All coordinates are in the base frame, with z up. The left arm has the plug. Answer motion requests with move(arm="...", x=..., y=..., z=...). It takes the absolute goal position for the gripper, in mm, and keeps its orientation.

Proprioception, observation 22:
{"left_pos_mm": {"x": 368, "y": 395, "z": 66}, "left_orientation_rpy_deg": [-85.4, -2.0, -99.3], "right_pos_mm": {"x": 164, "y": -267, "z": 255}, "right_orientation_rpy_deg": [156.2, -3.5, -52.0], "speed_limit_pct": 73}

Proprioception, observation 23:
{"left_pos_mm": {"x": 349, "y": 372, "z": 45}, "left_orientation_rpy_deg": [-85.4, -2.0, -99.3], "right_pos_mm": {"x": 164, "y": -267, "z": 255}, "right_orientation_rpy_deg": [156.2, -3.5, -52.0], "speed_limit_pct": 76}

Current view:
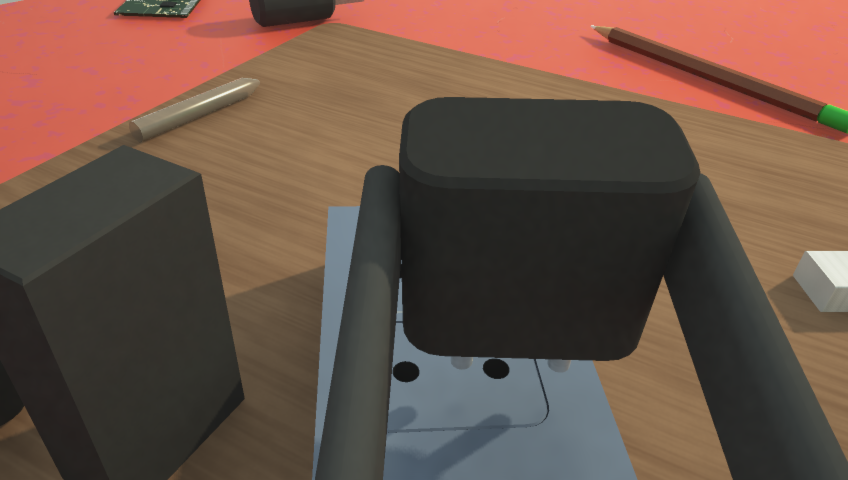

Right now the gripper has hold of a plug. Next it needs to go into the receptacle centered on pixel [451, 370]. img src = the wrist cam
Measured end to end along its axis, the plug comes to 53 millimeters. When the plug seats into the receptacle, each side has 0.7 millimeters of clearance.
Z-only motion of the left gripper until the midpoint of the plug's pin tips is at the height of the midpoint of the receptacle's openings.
move(arm="left", x=349, y=372, z=37)
